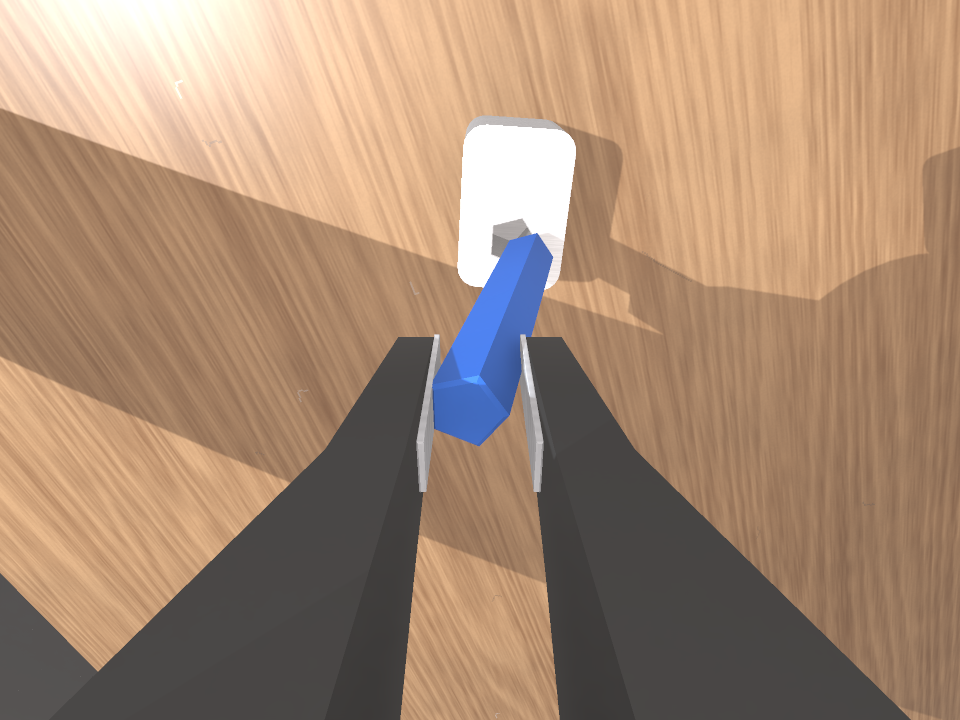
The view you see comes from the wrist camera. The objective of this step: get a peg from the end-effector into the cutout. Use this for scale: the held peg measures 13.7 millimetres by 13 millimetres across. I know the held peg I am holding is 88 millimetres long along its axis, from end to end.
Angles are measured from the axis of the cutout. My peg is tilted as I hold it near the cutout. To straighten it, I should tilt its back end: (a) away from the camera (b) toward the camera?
a
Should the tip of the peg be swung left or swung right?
It should be swung left.
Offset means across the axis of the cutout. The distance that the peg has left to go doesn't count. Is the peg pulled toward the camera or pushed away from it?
pushed
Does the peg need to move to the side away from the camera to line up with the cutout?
No
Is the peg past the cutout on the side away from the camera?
Yes
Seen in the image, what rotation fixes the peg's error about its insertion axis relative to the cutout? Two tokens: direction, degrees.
clockwise 4
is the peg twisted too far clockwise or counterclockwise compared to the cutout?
counterclockwise
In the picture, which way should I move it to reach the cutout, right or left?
left
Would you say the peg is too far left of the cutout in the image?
No
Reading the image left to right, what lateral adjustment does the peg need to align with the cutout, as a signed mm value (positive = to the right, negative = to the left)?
-4 mm
